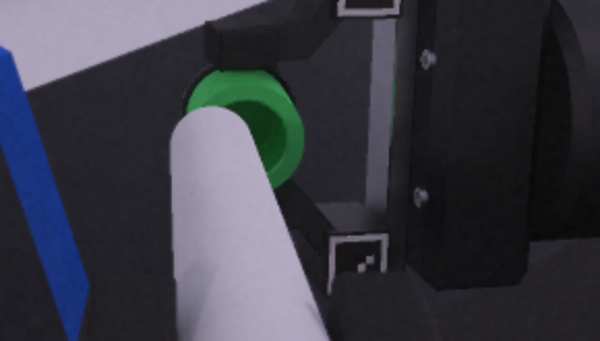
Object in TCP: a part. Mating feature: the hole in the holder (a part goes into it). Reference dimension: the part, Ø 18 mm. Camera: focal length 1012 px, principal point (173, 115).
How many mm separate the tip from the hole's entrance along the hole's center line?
11.1 mm
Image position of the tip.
(211, 146)
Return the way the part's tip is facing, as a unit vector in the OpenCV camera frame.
[-0.01, -0.20, 0.98]
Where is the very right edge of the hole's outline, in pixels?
(286, 140)
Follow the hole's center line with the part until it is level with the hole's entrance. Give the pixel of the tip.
(209, 134)
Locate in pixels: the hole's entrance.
(246, 140)
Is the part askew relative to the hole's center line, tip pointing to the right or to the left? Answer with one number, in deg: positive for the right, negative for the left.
0.1
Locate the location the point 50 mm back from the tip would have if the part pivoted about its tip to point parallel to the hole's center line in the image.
(225, 221)
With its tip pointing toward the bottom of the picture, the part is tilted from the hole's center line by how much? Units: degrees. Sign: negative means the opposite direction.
1.3
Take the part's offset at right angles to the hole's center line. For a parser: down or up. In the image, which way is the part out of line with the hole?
up
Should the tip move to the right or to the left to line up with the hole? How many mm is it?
right, 8.6 mm
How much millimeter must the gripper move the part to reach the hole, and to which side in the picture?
8.6 mm to the right
